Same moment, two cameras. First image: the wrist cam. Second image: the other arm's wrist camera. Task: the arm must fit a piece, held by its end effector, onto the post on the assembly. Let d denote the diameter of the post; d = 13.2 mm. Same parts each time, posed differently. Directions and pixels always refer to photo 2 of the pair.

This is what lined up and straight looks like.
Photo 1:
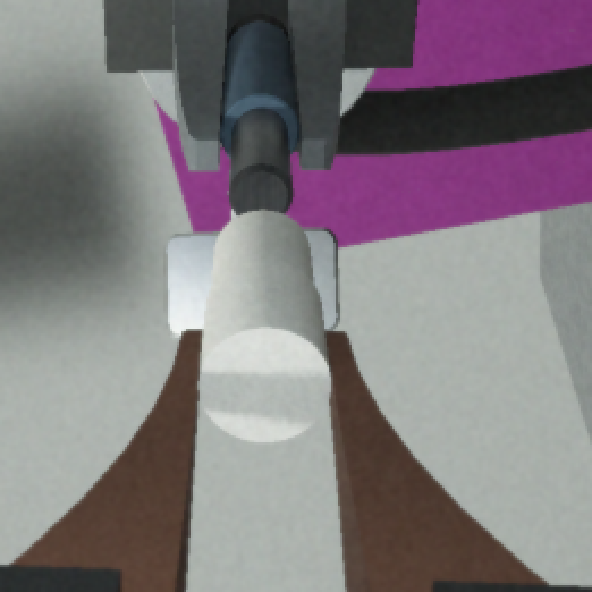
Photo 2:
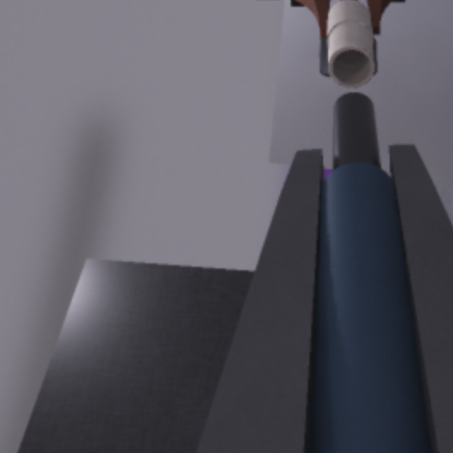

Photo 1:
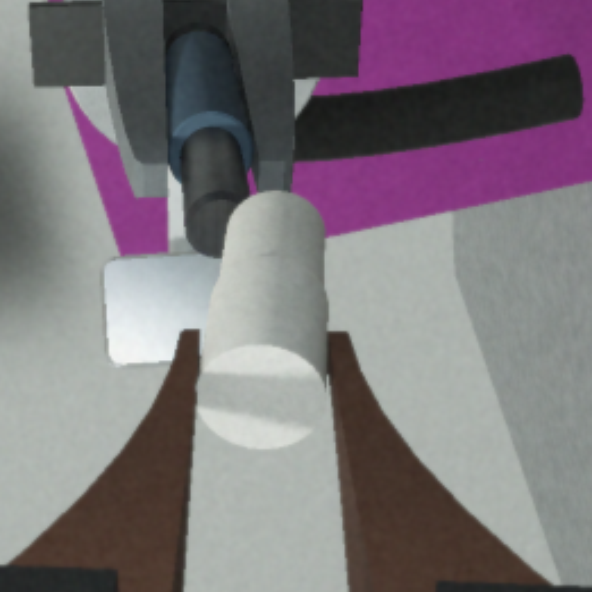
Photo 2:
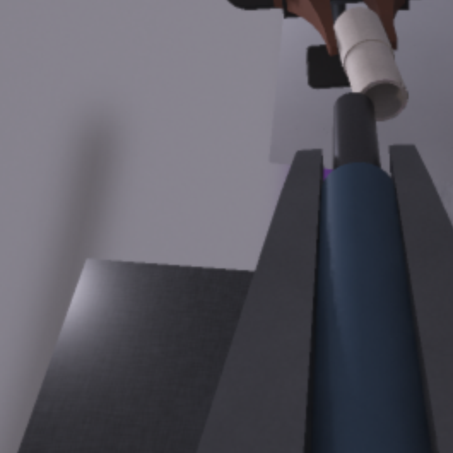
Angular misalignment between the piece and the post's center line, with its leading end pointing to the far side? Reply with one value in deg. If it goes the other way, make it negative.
8
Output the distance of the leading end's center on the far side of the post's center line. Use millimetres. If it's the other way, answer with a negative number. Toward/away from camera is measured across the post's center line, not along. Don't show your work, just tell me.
0.8
